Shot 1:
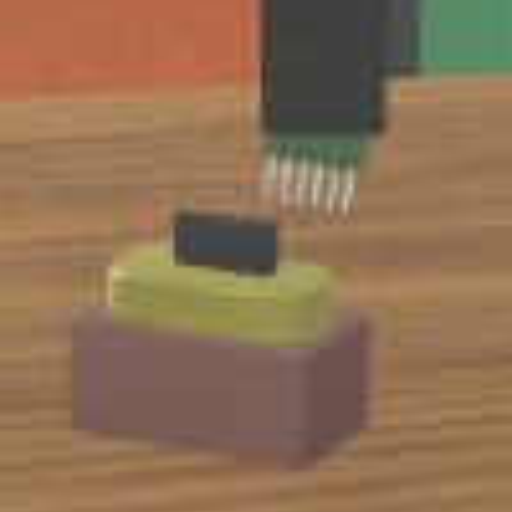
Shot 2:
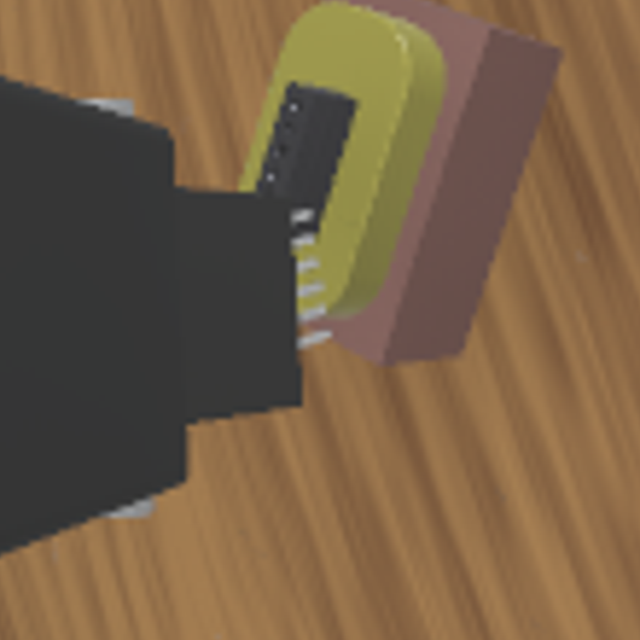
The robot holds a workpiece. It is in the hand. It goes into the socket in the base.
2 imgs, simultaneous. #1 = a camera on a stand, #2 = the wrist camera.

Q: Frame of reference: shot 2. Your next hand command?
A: Swing the workpiece's tail end 10.1° toward the top of the picture and 2.0° nearer to the camera, pivoting on its leading end. Turn it 24.5° clockwise, as seen from its tail end. Shift the workpiece 12 mm toward the top of the picture and 7 mm further from the camera. Then guide it straight in.
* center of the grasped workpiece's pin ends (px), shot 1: [305, 202]
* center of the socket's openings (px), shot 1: [226, 218]
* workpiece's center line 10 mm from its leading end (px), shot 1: [317, 144]
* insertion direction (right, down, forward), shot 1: [-0.02, 0.97, 0.25]
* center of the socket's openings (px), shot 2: [278, 161]
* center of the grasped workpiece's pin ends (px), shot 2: [317, 274]
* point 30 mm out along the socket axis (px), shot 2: [76, 141]
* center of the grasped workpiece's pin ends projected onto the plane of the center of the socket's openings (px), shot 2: [324, 274]
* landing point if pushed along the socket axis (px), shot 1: [305, 209]
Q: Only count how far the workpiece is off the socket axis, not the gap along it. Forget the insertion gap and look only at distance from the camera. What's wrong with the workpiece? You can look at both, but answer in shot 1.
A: Too far from the camera.
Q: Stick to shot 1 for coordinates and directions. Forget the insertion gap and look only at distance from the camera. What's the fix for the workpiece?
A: Move it toward the camera.
